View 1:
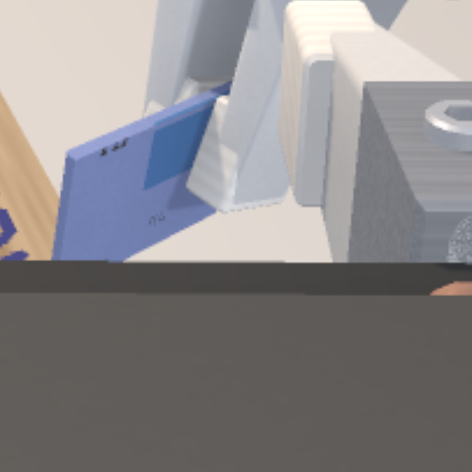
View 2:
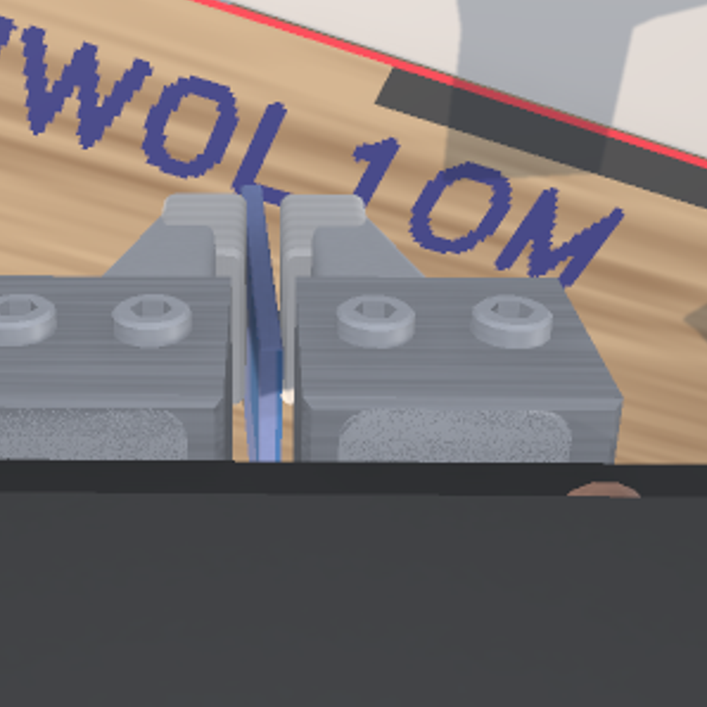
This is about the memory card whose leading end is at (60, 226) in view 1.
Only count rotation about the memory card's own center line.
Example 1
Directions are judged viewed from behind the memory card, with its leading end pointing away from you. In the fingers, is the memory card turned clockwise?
no
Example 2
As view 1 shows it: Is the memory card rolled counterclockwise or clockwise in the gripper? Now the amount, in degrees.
clockwise, 5°
